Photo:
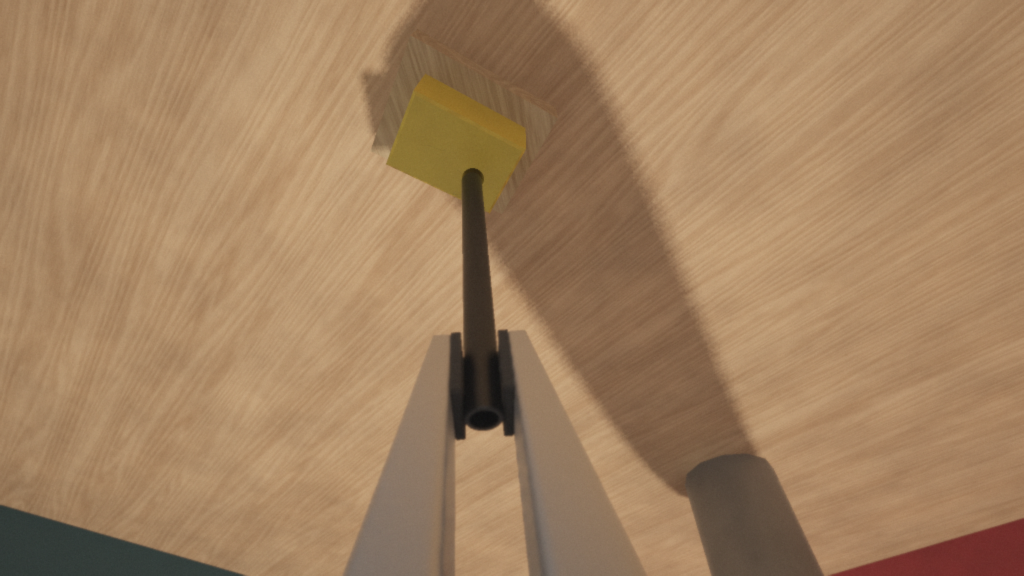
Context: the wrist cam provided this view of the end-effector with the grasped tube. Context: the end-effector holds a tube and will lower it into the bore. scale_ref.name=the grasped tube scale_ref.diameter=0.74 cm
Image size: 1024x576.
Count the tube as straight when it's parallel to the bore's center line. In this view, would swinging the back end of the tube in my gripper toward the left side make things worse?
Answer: No
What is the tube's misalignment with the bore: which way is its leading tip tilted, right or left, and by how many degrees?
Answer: Left, 6 degrees
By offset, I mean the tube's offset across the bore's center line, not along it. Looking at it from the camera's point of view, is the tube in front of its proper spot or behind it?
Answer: front
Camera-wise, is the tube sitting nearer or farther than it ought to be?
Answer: nearer
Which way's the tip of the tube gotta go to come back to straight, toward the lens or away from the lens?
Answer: Toward
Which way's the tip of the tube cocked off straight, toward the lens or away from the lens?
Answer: Away
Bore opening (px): [473, 178]
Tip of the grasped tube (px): [471, 182]
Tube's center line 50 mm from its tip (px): [475, 259]
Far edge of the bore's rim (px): [471, 188]
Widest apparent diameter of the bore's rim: 22 px
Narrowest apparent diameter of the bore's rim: 20 px
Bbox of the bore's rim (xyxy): [462, 168, 484, 188]
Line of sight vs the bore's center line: 25°
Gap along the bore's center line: 8.8 mm
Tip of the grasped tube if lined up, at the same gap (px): [471, 188]
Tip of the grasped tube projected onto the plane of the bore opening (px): [473, 172]
